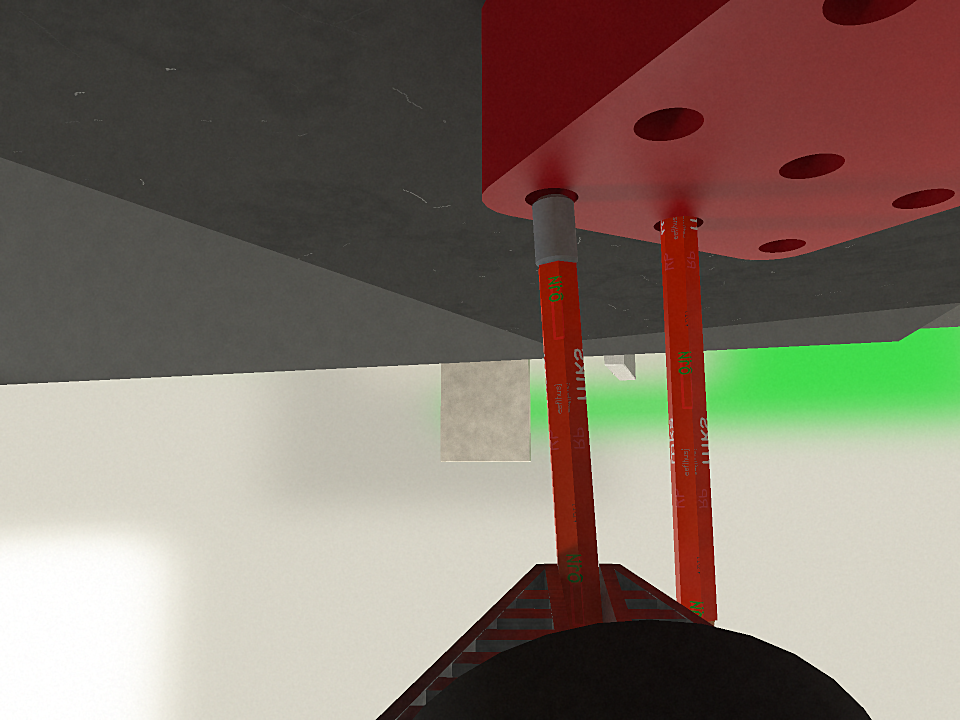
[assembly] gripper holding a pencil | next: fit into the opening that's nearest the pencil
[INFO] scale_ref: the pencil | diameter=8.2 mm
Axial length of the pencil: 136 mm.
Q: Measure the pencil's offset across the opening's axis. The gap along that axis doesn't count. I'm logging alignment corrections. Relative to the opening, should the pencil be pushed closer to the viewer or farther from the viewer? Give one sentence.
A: It should be pushed farther from the viewer.

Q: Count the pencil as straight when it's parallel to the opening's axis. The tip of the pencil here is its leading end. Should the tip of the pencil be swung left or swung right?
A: It should be swung right.

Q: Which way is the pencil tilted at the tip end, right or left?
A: Left
